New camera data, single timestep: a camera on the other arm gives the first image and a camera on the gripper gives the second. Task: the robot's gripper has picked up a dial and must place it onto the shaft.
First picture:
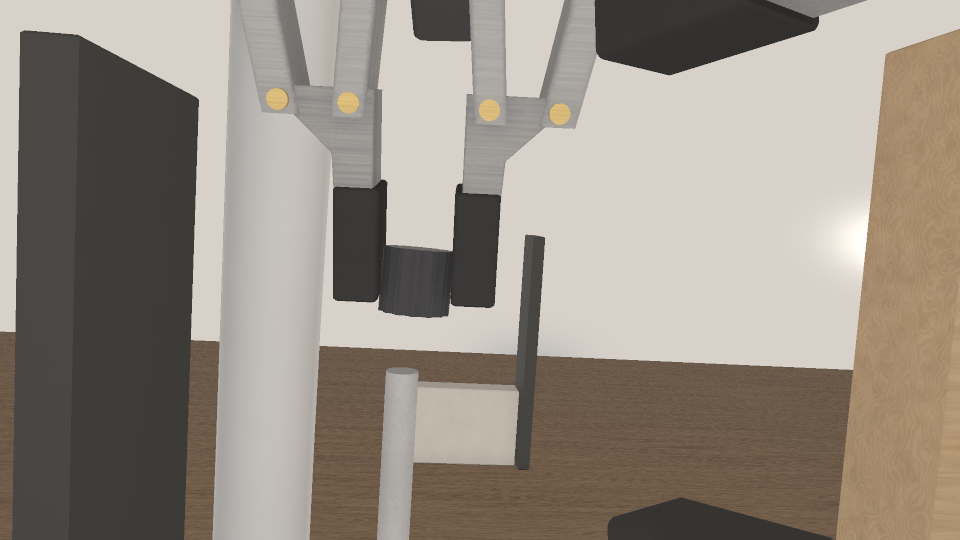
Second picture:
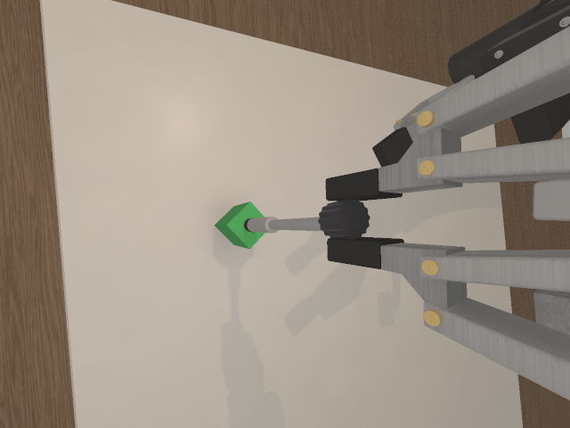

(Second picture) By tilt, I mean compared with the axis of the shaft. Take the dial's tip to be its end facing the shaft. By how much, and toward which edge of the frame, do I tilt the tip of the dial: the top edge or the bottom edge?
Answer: 2° toward the top edge
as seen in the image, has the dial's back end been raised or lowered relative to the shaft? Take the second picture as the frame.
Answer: it's been raised.
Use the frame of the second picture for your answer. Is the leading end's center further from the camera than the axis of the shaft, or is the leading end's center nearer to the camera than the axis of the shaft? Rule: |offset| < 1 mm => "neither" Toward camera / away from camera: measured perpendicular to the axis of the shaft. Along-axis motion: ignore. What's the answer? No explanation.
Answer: Nearer
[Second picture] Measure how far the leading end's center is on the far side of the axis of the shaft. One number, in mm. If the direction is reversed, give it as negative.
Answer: -4
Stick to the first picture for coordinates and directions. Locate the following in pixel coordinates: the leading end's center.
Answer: (413, 312)
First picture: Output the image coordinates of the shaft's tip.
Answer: (402, 370)
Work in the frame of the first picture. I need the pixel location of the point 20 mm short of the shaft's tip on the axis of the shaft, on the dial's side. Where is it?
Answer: (407, 287)
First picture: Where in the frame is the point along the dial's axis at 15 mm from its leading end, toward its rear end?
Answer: (419, 250)
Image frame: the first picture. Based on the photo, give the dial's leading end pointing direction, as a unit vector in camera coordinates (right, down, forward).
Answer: [-0.10, 0.99, 0.07]
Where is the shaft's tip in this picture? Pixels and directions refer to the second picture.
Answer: (322, 224)
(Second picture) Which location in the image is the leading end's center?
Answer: (332, 220)
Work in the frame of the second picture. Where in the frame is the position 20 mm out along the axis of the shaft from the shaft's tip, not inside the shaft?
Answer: (347, 223)
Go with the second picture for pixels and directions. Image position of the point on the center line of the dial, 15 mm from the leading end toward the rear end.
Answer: (354, 218)
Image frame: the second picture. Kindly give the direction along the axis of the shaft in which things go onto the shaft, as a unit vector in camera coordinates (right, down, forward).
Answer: [-0.45, 0.05, 0.89]
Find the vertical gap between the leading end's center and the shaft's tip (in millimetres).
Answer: 14 mm
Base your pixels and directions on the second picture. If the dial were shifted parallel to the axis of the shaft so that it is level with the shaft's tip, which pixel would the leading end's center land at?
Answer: (317, 221)
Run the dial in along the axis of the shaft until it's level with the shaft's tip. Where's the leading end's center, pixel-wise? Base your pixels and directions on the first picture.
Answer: (410, 368)
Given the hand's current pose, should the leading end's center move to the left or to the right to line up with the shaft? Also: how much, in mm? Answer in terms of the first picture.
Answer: Left, 2 mm
